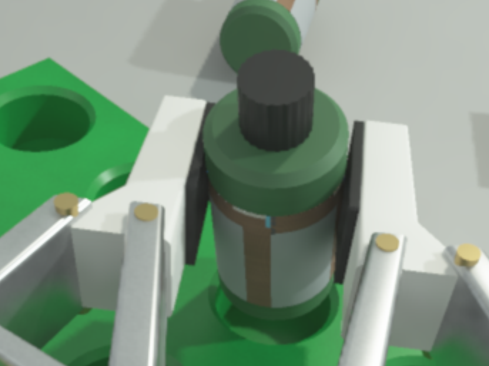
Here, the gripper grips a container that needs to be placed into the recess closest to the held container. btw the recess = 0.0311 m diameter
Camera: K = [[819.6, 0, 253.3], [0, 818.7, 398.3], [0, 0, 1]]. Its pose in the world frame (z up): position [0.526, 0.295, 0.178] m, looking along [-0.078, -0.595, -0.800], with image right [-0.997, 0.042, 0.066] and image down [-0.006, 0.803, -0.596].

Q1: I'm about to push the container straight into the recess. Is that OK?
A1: No. Tilt the container's top 4° right and 11° away from the camera, pivoting on its leading end. Then push it straight in.

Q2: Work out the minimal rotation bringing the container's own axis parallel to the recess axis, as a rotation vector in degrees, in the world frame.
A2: [10, -6, 0]

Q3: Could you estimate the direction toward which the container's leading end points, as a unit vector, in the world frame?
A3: [-0.10, -0.17, -0.98]

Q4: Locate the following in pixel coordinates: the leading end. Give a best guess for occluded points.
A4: (276, 275)

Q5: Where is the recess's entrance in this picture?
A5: (273, 295)

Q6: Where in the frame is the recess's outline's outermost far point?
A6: (278, 255)

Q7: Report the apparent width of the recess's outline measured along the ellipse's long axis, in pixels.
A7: 117 px

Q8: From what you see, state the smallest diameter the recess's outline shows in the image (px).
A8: 84 px

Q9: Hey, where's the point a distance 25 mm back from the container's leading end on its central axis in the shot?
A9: (276, 212)

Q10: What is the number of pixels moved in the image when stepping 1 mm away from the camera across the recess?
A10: 2.7

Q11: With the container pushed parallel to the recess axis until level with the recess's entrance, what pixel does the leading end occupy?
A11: (273, 295)

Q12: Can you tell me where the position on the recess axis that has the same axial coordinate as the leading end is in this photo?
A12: (276, 275)

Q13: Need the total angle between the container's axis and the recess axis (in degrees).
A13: 11°
